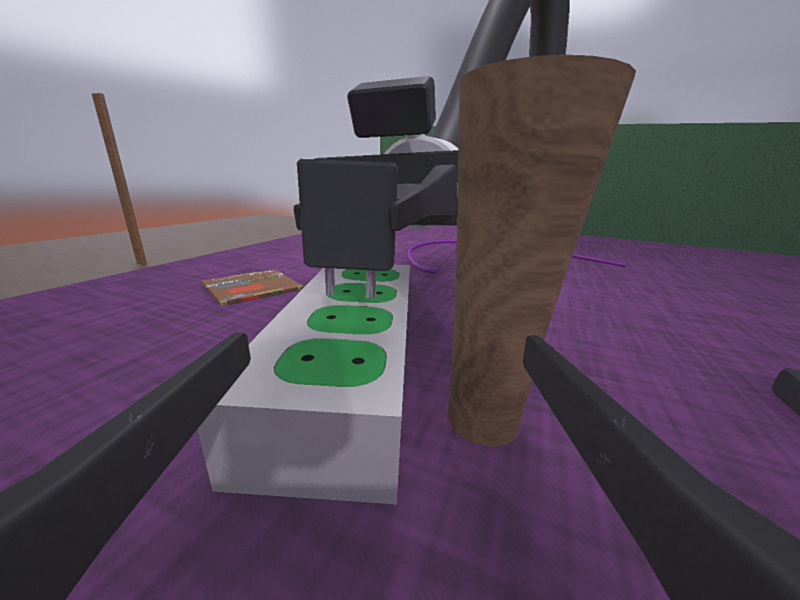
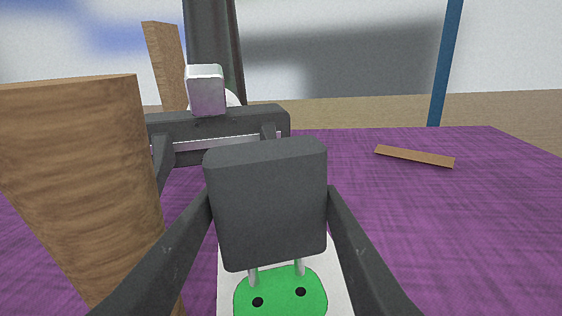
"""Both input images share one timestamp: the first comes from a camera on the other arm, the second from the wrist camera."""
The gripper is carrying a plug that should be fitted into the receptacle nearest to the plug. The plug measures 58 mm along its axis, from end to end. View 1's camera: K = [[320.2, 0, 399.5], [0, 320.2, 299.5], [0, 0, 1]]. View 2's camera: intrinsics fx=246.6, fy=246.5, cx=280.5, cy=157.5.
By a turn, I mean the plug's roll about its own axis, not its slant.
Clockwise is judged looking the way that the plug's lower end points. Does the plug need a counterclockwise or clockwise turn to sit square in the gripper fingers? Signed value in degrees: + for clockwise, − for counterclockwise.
12
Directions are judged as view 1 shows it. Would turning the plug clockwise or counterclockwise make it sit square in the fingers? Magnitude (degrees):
Clockwise, 12°
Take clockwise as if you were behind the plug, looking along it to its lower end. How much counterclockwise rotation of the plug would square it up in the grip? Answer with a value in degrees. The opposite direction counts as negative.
-12
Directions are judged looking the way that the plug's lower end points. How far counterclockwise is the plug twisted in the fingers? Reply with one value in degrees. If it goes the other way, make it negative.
12
